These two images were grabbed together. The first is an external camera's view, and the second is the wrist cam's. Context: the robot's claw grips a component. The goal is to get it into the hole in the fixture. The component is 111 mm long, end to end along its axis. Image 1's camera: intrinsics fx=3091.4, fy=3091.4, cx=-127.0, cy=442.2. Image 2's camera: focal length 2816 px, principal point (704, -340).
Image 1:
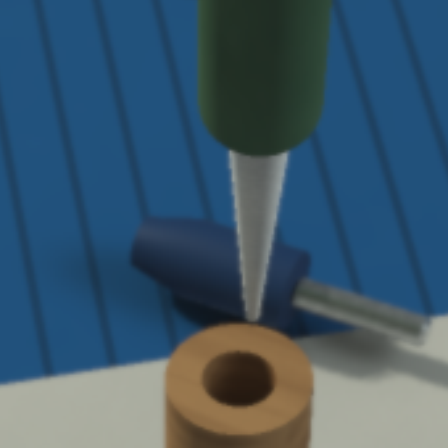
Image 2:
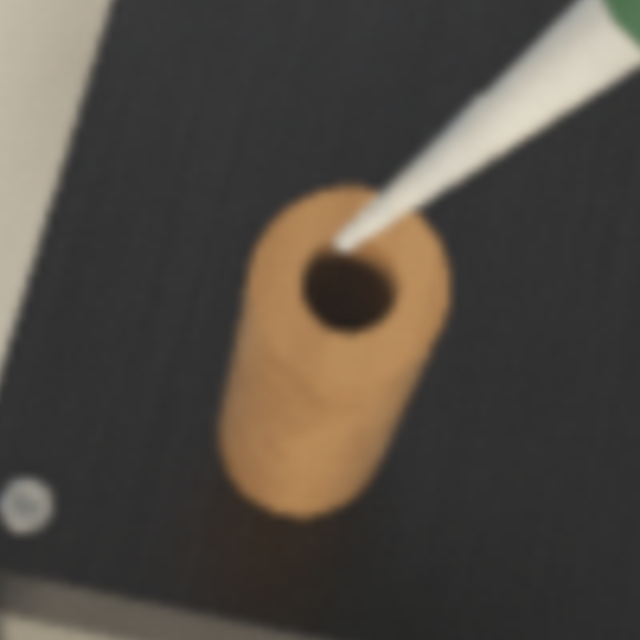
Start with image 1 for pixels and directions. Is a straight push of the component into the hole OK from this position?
No. Tilt the component's top 20° away from the viewer, pivoting on its tip. Move the component 0.001 m to the left and 0.001 m toward the viewer. Then guide it straight in.
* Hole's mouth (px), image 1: (238, 378)
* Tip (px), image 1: (252, 316)
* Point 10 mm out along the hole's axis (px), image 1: (240, 308)
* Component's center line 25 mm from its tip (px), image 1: (256, 206)
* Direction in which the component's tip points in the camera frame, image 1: [0.10, 0.34, 0.93]
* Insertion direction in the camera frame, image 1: [0.07, 0.65, 0.76]
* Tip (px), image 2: (343, 243)
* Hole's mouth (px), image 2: (350, 285)
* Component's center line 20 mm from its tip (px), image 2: (471, 141)
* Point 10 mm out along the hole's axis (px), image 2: (362, 247)
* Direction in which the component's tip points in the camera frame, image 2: [-0.51, 0.48, 0.72]
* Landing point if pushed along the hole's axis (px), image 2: (334, 273)
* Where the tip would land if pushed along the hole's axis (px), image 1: (250, 371)
